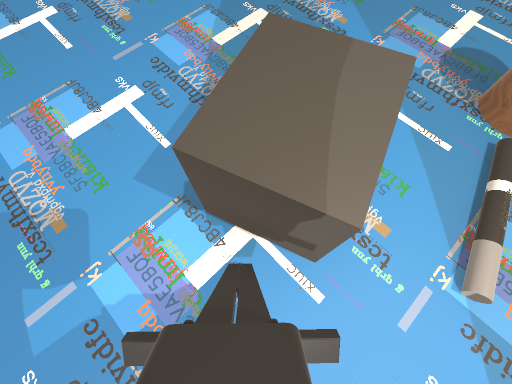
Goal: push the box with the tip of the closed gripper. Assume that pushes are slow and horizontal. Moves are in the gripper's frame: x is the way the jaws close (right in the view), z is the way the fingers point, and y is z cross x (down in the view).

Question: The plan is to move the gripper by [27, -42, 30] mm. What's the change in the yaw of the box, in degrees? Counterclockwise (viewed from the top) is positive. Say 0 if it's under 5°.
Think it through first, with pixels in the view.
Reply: The push goes from [240, 267] to [275, 198].
In the view, it goes mostly up.
The center of mass is at [293, 147]. Projected to the push's height, it's at [287, 172].
The push's line passes through the center of mass.
Pushing up, through the center of mass, slides it with almost no turn.
Answer: 0
